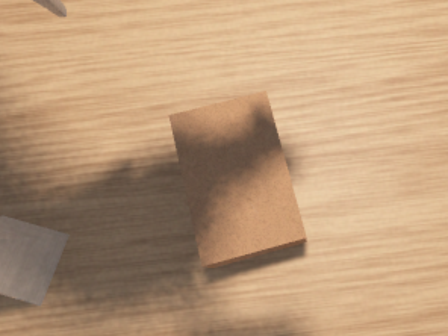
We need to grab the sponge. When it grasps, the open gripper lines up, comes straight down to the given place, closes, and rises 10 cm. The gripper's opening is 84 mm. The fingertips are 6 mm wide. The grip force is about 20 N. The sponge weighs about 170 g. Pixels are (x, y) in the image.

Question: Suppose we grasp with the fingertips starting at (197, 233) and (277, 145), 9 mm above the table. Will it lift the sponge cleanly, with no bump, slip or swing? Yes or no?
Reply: No
